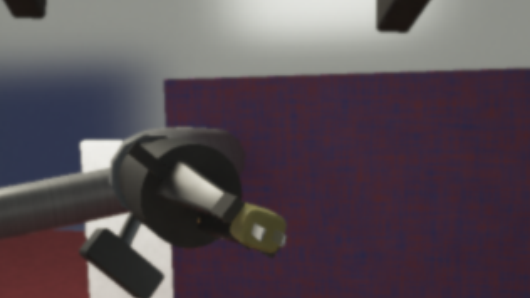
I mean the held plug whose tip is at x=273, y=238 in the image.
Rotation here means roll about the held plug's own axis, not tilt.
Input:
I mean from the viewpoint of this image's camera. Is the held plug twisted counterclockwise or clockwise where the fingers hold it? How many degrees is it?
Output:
counterclockwise, 21°
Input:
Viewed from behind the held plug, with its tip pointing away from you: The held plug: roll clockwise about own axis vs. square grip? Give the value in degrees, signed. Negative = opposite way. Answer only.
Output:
21
